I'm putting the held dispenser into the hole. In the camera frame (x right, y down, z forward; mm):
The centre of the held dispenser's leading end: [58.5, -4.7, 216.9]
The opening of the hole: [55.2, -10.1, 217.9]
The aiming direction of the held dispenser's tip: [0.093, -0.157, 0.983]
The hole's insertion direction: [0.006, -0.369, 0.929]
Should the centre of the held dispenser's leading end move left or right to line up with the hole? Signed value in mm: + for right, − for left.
-3.3
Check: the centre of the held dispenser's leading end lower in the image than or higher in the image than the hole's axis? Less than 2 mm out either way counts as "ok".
Lower
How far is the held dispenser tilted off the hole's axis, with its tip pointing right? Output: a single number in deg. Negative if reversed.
5
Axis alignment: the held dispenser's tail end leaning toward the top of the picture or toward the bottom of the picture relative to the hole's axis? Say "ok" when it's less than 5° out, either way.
Up
